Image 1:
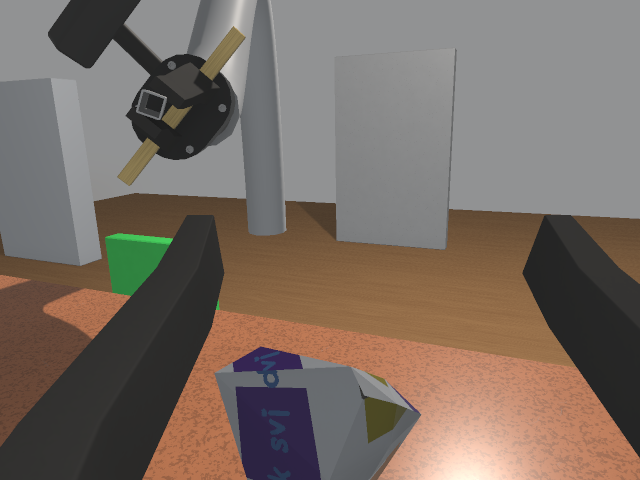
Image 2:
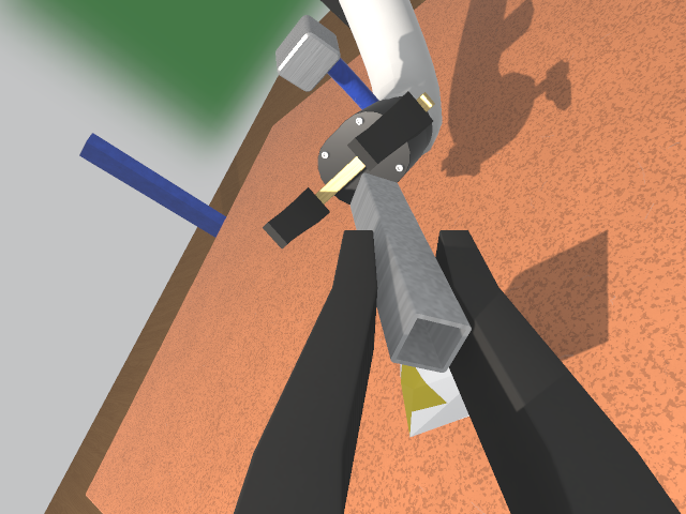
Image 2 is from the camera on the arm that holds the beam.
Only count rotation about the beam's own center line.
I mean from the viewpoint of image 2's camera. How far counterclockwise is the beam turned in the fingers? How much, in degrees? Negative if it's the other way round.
-19.9
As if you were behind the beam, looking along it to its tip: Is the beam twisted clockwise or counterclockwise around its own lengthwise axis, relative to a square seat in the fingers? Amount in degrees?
Clockwise, 19.9°
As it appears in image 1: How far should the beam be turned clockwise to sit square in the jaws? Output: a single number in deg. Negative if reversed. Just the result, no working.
19.9
